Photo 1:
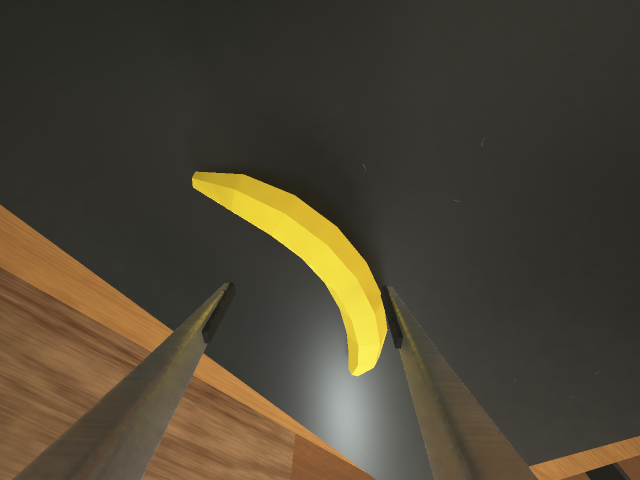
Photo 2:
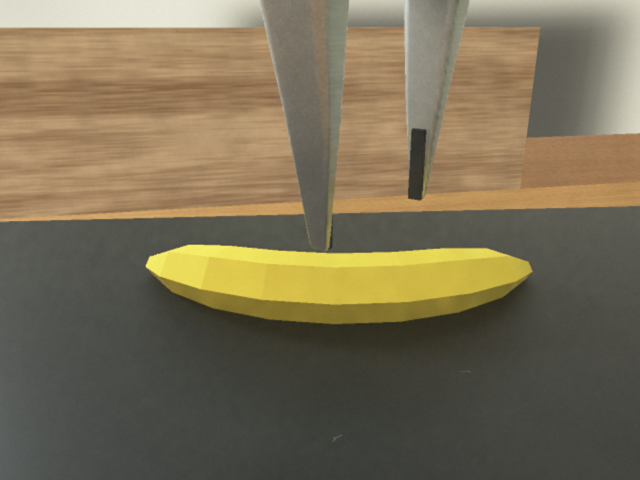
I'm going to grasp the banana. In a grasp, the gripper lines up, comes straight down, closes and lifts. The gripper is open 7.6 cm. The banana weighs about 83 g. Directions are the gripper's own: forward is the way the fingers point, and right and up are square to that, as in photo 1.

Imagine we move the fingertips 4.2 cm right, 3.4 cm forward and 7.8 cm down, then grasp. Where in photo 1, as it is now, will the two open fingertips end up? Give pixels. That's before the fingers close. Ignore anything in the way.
(318, 344) and (417, 347)

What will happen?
It's held firmly, and lifts cleanly.

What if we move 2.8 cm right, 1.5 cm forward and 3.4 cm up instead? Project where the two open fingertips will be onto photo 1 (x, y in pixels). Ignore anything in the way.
(289, 216) and (439, 218)
